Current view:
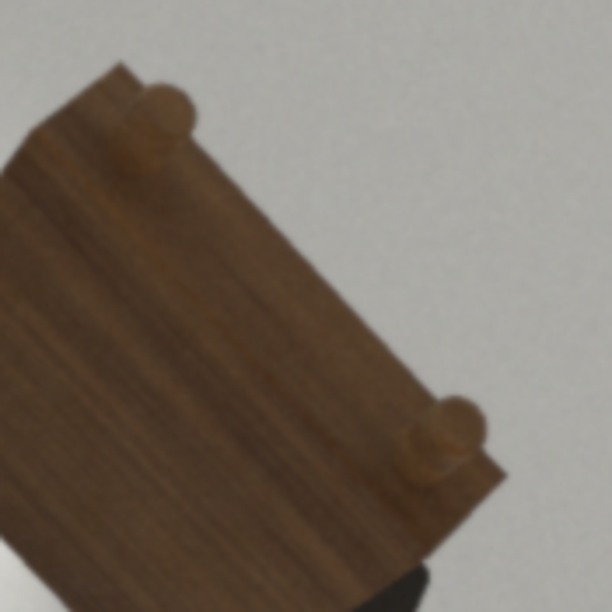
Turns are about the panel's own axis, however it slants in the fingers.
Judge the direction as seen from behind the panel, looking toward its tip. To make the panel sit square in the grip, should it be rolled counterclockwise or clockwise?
clockwise
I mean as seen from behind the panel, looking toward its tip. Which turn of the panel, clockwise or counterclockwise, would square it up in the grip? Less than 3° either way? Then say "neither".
clockwise
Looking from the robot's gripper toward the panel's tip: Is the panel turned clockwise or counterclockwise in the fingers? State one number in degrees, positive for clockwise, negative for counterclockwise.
-19
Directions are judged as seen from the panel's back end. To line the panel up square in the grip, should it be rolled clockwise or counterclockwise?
clockwise
